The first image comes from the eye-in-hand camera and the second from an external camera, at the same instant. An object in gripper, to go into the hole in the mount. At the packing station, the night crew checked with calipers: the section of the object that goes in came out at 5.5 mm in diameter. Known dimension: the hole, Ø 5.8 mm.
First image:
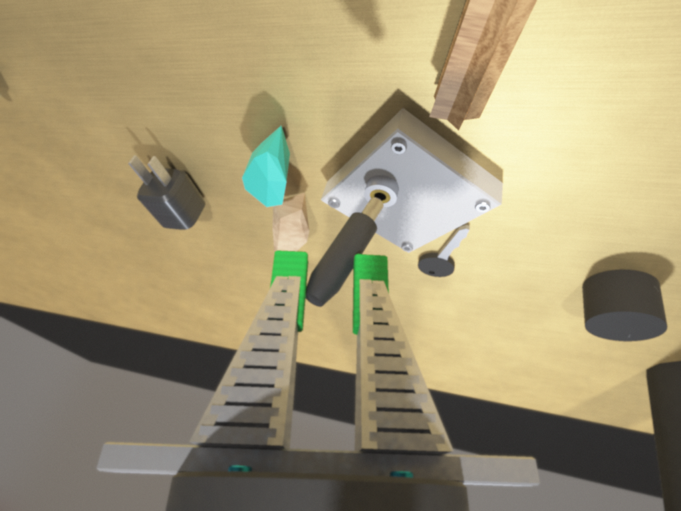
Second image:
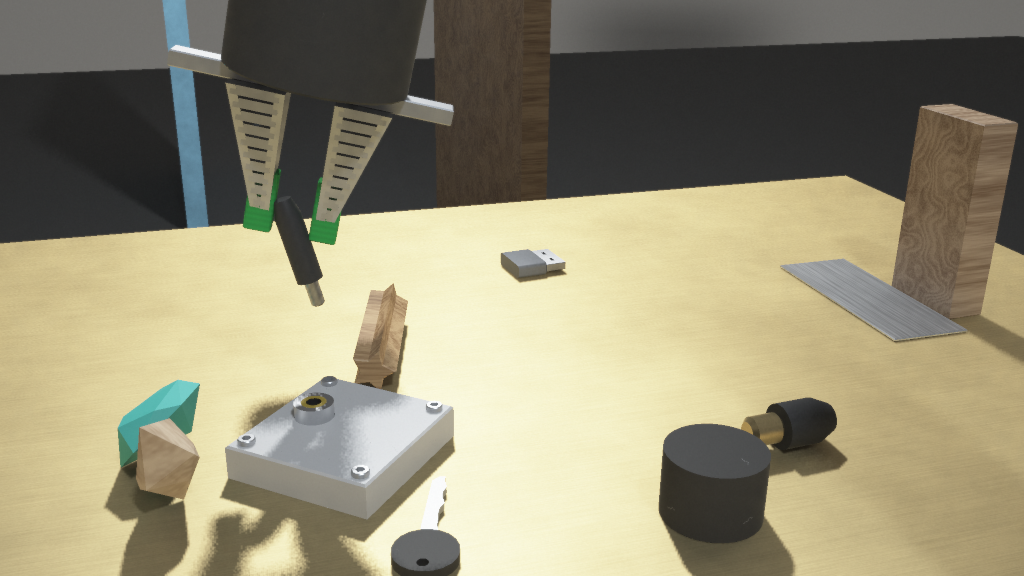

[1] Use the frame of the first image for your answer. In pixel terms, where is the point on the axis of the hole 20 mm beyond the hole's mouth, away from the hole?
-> (371, 231)

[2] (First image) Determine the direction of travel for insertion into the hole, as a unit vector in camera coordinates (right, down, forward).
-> [0.25, -0.83, 0.51]

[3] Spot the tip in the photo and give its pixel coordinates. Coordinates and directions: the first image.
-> (377, 201)

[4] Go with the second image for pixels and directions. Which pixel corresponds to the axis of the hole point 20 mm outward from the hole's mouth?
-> (310, 353)

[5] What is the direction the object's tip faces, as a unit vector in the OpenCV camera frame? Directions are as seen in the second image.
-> [0.24, 0.90, 0.37]

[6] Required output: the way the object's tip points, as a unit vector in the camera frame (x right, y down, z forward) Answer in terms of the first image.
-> [0.48, -0.73, 0.48]

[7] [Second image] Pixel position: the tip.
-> (318, 304)

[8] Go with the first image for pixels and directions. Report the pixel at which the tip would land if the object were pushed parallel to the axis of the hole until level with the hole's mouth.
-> (391, 148)

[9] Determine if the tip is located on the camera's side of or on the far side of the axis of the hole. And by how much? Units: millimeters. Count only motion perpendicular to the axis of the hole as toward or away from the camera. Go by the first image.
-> 29 mm to the camera's side

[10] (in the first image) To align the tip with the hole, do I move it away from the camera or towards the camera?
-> away

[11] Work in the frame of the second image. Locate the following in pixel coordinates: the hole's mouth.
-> (313, 401)

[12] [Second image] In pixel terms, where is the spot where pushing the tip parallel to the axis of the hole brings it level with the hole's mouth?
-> (322, 367)

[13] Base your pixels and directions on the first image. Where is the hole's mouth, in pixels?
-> (380, 196)

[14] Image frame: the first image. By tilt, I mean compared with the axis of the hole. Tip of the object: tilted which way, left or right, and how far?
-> 15° to the right

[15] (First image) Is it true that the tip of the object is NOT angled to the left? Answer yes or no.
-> yes
